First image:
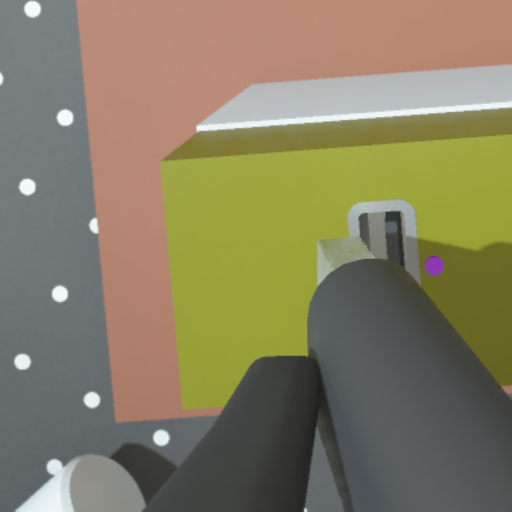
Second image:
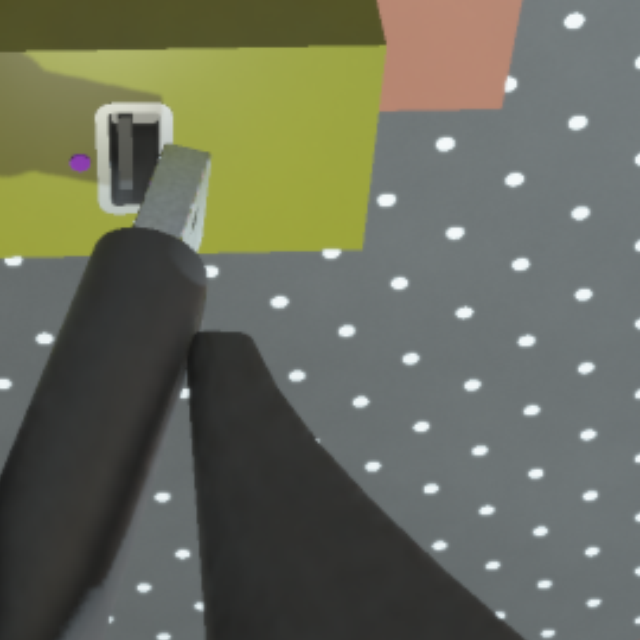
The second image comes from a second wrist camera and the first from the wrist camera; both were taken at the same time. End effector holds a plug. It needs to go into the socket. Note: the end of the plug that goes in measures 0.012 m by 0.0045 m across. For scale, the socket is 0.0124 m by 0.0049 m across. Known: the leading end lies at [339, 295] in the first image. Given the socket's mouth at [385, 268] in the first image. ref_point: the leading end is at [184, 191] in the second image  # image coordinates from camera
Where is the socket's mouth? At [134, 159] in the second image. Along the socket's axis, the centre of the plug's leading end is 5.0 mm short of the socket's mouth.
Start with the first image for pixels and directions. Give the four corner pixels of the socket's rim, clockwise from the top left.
[358, 213], [403, 210], [412, 323], [367, 326]
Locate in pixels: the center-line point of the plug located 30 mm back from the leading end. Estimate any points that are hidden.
[423, 456]
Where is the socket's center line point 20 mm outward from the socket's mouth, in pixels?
[376, 356]
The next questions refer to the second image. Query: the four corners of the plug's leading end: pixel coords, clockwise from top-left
[165, 140], [212, 151], [202, 239], [157, 228]
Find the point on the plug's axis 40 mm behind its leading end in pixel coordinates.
[47, 567]
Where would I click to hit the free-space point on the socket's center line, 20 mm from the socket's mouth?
[136, 321]
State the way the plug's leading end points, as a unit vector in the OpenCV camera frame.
[0.24, -0.61, 0.76]
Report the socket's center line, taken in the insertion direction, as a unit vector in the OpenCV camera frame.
[-0.05, -0.63, 0.78]
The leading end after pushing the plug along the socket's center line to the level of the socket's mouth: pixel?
[182, 154]
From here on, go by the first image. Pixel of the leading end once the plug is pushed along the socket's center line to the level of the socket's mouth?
[343, 277]
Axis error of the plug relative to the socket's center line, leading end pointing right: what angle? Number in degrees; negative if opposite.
-16
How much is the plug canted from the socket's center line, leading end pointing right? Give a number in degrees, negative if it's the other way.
-16
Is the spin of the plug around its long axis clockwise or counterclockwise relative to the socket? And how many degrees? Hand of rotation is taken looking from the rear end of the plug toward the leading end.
clockwise, 4 degrees
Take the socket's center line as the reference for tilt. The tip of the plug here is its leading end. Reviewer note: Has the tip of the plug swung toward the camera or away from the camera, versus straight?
The tip has swung 4° away from the camera.
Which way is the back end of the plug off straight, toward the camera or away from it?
Toward the camera, by 4°.
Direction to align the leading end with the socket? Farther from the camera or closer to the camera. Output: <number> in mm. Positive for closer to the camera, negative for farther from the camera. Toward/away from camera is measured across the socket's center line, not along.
1.7
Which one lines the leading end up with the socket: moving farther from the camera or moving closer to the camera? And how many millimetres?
closer, 1.7 mm
